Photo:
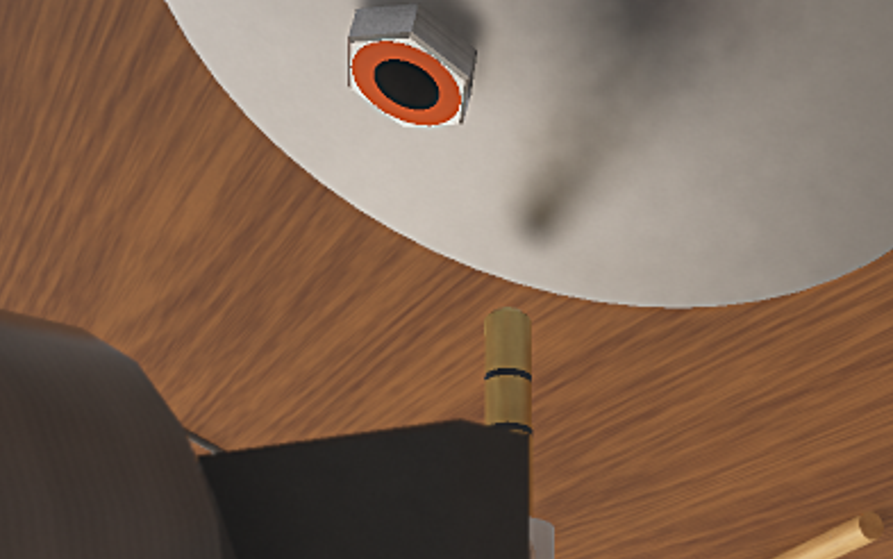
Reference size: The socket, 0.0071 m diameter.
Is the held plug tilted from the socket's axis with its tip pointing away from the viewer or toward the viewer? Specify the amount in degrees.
4° toward
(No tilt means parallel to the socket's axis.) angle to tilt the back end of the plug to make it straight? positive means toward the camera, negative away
+4°
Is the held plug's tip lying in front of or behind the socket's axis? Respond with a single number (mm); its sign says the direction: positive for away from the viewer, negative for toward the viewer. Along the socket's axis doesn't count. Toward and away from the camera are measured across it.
+33.5
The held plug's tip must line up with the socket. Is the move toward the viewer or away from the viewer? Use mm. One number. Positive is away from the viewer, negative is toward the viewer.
-33.5
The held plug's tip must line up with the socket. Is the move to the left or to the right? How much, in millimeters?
18.2 mm left
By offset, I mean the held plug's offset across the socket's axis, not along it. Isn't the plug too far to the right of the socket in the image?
Yes
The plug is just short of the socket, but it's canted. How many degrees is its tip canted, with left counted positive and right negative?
+13°
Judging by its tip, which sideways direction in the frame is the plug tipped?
Left
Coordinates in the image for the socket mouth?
(406, 84)
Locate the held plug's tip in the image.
(507, 314)
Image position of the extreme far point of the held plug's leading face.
(504, 321)
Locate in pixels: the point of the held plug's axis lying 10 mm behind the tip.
(508, 384)
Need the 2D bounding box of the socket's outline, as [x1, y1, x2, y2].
[373, 58, 439, 109]
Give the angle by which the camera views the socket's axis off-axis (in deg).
52
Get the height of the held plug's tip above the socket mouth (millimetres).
2.7
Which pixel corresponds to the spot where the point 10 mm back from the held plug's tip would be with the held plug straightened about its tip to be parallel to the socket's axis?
(492, 379)
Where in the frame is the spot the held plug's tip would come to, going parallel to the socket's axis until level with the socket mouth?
(512, 297)
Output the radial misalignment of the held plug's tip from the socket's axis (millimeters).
38.1
